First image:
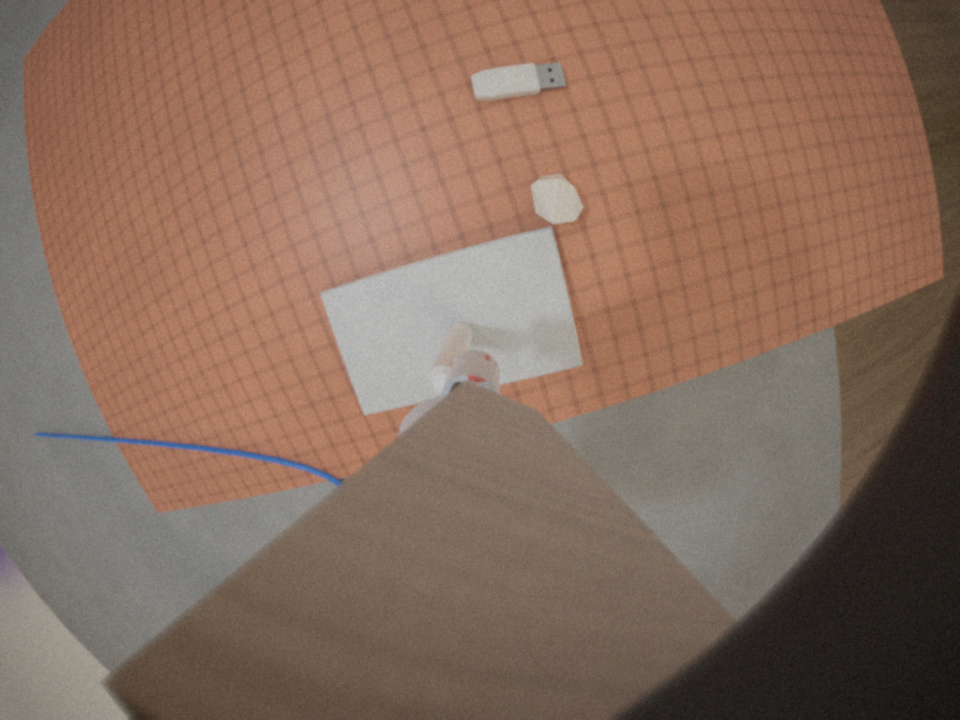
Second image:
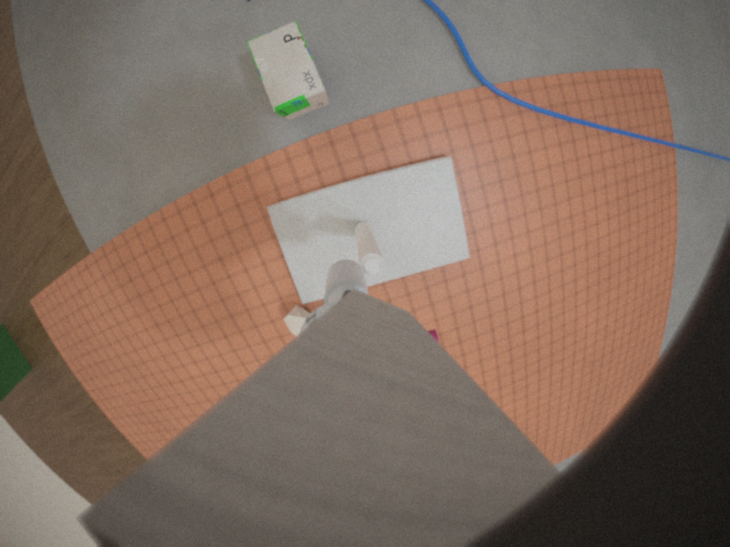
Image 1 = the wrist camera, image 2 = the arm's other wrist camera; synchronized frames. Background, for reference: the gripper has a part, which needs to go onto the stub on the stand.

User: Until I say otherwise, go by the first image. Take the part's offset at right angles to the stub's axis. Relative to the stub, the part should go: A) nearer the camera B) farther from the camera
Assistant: B

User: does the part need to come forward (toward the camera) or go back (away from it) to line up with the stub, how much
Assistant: back, 6.7 mm

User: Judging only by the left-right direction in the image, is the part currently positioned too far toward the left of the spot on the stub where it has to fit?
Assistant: No

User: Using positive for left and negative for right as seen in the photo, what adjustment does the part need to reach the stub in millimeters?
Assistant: +9.1 mm
